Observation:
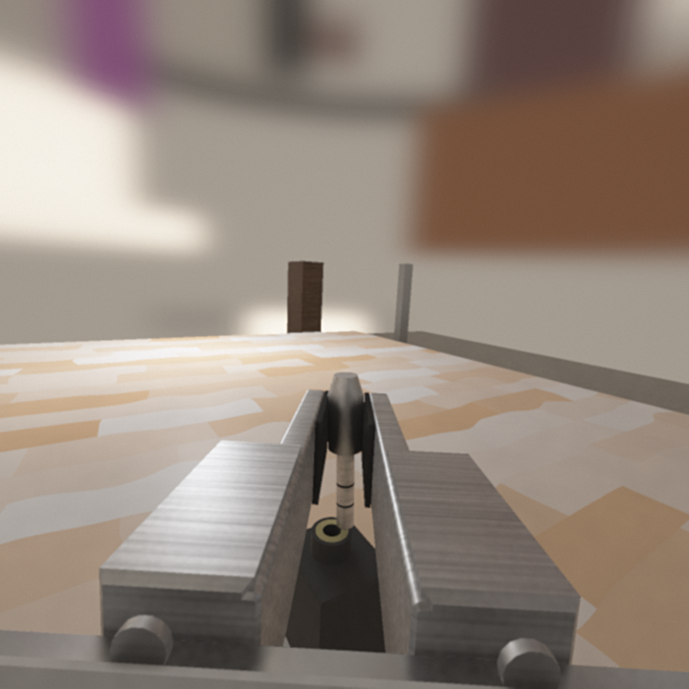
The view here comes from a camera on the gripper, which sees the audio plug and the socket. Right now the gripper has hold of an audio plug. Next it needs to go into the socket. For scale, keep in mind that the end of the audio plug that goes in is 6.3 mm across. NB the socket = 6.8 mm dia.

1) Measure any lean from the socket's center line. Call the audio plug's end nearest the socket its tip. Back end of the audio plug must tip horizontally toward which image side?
Right
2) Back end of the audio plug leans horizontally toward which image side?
Left
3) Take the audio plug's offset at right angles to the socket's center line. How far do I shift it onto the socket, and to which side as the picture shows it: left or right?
5 mm to the left
